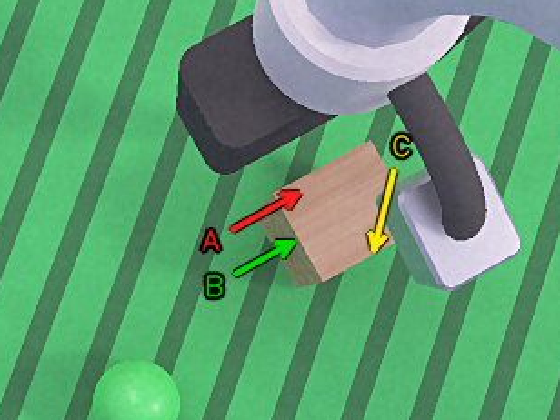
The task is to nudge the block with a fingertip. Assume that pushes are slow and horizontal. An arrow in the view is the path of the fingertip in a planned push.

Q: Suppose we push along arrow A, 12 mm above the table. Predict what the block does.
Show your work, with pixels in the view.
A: The push goes from [233, 229] to [297, 193].
In the view, it goes mostly right.
The center of mass is at [330, 220]. Projected to the push's height, it's at [320, 226].
The push's line passes above the center of mass.
Pushing right, above the center of mass, turns it clockwise.
Answer: It slides, and turns clockwise by about 35° (seen from above).
